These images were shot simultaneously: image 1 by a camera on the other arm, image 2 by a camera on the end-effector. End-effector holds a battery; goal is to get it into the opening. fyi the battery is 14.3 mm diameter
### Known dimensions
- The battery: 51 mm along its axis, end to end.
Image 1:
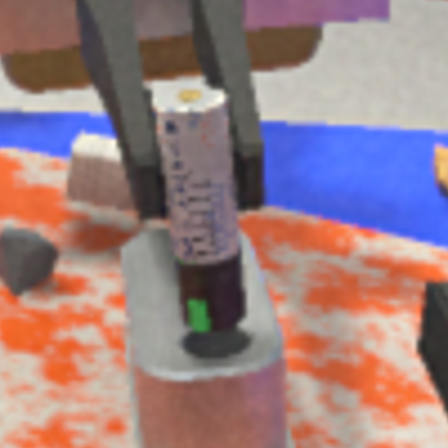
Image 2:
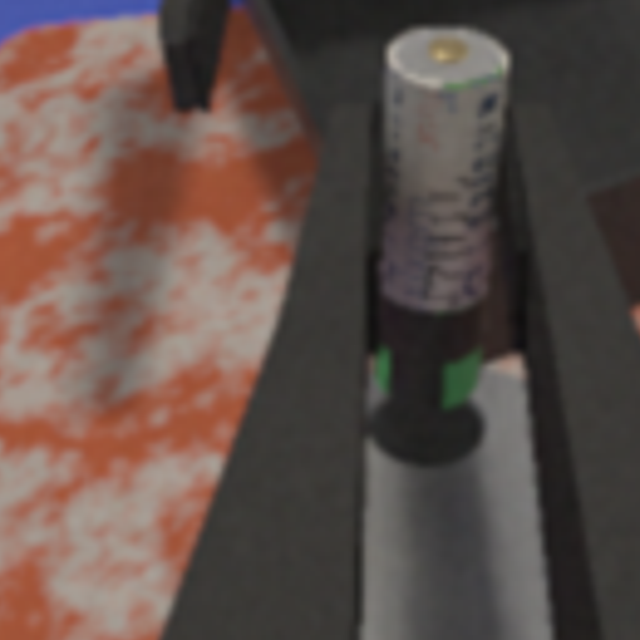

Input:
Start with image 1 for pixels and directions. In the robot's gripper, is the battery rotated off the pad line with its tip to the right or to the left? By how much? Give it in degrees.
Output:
Right, 2°
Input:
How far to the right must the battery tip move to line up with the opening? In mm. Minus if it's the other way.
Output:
-0.2
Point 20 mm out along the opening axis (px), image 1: (210, 258)
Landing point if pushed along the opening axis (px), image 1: (216, 343)
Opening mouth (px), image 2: (426, 424)
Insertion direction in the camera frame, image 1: [0.11, 0.87, 0.48]
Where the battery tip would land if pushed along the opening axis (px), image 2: (426, 414)
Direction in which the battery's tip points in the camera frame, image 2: [-0.04, 0.84, 0.53]
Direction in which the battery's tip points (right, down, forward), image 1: [0.15, 0.87, 0.48]
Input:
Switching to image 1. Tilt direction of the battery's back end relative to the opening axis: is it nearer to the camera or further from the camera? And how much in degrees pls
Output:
0°
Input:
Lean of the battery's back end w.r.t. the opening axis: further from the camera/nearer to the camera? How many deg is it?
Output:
0°
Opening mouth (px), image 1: (215, 339)
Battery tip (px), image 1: (215, 316)
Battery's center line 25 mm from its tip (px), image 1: (203, 211)
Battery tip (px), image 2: (426, 376)
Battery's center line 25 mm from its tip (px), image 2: (436, 225)
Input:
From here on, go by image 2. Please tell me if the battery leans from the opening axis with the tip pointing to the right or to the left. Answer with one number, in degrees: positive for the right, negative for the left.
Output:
-2
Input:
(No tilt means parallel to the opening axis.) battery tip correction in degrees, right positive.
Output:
2
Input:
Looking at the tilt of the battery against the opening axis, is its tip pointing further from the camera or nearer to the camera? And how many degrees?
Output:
0°
